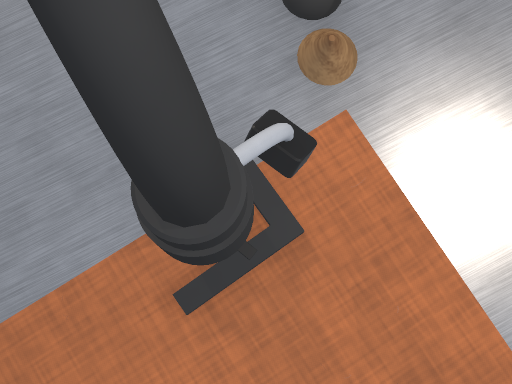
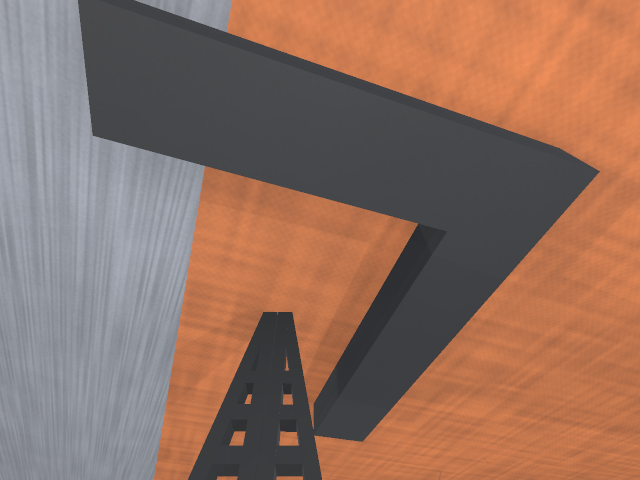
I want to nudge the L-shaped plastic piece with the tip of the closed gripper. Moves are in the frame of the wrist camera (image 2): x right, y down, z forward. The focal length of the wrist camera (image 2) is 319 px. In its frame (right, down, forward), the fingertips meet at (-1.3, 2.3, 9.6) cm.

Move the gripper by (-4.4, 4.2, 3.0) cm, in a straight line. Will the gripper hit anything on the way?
No

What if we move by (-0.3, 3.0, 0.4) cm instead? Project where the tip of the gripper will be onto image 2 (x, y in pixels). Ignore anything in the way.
(270, 408)
